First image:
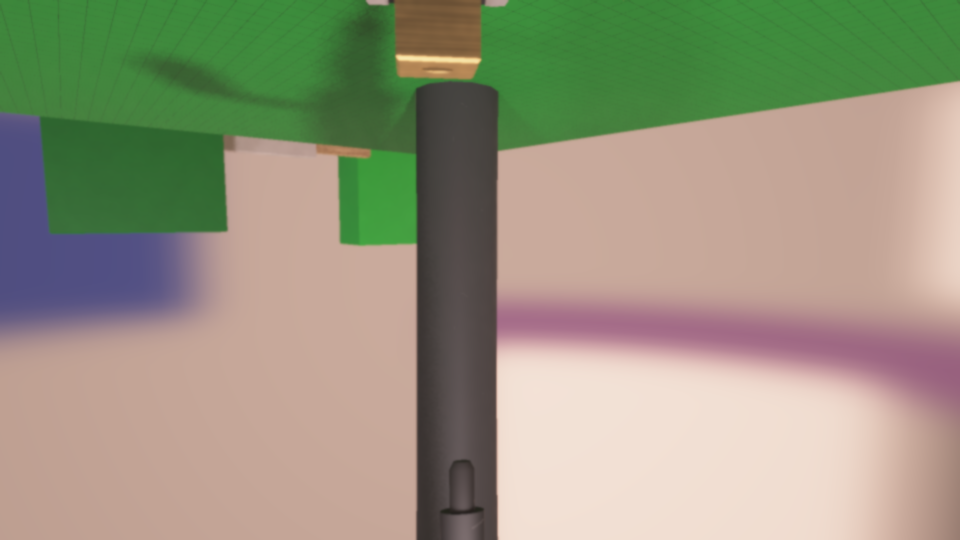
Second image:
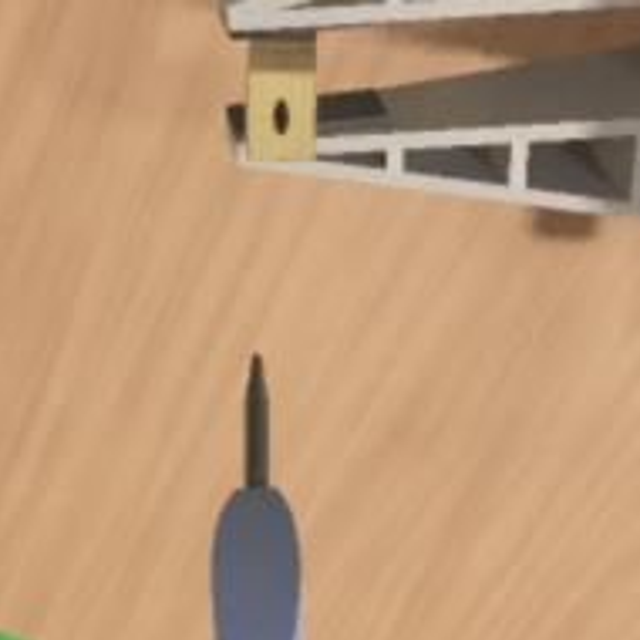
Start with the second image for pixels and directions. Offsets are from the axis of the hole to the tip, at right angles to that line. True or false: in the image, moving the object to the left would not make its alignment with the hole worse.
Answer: False
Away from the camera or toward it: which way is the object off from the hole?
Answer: away
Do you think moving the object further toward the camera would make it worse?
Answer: No
